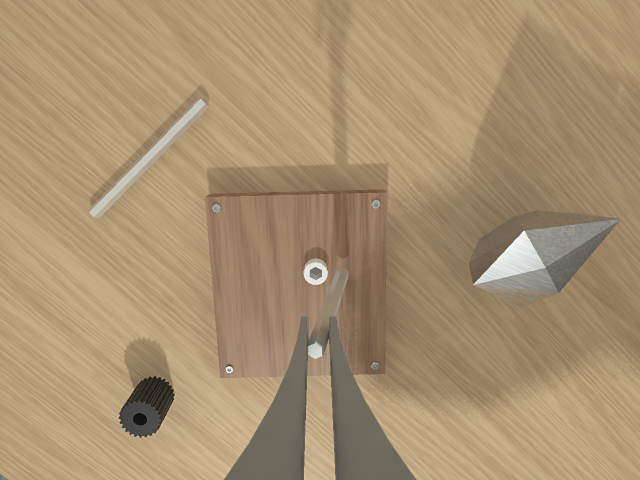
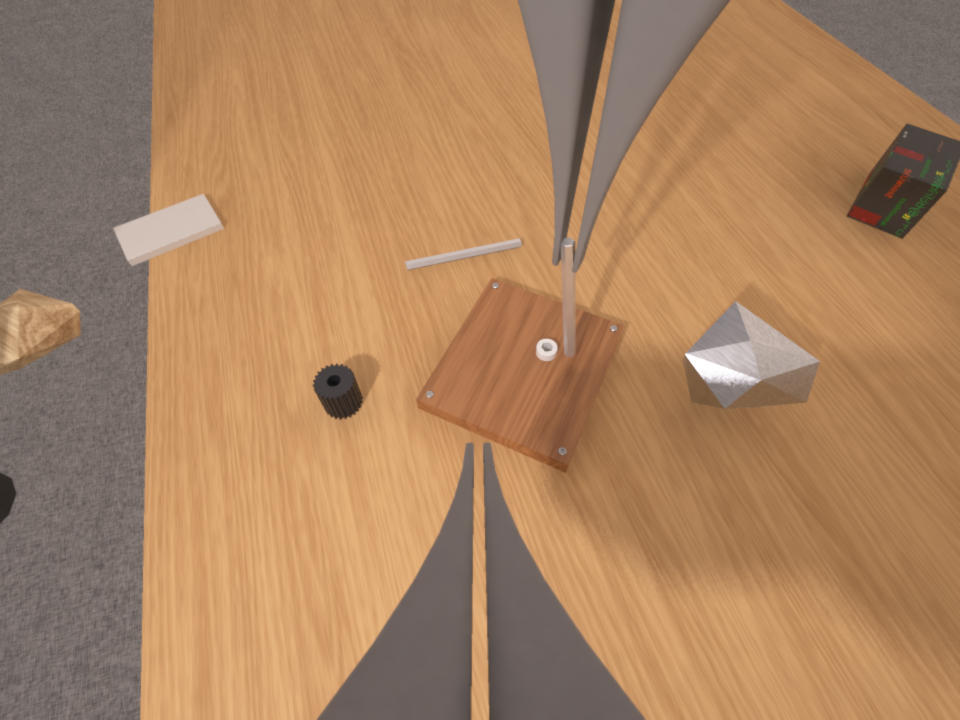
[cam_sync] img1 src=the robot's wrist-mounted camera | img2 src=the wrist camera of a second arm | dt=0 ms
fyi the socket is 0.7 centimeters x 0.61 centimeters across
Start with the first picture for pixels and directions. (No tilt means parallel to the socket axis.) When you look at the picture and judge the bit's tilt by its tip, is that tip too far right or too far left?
The tip is too far right.
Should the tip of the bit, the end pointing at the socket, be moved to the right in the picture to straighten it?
No
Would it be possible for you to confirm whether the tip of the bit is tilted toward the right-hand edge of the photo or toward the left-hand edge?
It is tilted toward the right-hand edge.
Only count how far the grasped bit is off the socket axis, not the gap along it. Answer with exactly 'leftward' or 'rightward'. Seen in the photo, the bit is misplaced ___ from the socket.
rightward
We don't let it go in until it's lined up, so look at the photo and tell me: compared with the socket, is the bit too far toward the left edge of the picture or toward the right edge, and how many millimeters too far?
Toward the right edge, 13 mm
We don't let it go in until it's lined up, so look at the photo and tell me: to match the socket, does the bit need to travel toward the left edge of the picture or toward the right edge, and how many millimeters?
Toward the left edge, 13 mm
